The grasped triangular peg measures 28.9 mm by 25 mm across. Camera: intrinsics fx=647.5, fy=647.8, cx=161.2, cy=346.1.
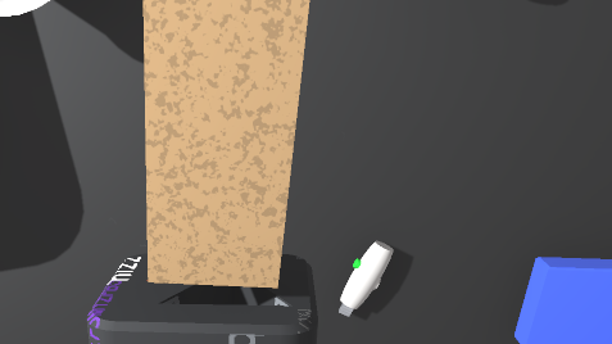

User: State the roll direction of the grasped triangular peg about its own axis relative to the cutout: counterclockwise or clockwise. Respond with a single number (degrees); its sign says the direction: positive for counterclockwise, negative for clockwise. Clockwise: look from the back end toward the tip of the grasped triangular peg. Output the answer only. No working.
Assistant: +4
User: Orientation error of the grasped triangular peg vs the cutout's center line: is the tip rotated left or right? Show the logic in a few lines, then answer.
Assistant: Tip at [213, 267]
50 mm back along its center line: [224, 32]
If it were straight, that would be at [210, 29]
The difference has a component of 14.4 px right
At about 5.17 px/mm, that's 14.4 / 5.17 = 2.8 mm
Its back end leans asin(2.8 / 50) = 3° that way, so its tip points left
=> Left
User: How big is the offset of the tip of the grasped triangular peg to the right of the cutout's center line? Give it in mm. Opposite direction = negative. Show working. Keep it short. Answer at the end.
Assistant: Tip at [213, 267], cutout at [226, 290]
Gap along the axis ≈ 6.1 mm
Pushed straight in, it lands at [213, 292]
Its miss has a component of 13.1 px left
Scale that way ≈ 4.21 px/mm
Offset = 13.1 / 4.21 = 3.1 mm
=> -3.1
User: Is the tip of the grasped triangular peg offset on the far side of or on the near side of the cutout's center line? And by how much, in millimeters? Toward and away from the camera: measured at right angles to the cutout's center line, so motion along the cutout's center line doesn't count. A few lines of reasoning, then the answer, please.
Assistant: Tip at [213, 267], cutout at [226, 290]
Gap along the axis ≈ 6.1 mm
Pushed straight in, it lands at [213, 292]
Its miss has a component of 1.7 px to the near side
Scale that way ≈ 1.57 px/mm
Offset = 1.7 / 1.57 = 1.1 mm
=> 1.1 mm to the near side
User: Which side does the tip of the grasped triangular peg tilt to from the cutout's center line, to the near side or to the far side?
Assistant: Far side
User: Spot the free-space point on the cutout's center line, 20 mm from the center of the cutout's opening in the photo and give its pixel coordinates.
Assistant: [226, 207]
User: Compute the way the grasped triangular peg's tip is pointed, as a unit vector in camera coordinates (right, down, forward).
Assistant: [0.00, 0.83, 0.56]
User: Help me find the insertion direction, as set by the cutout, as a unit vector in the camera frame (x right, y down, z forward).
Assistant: [0.05, 0.89, 0.45]
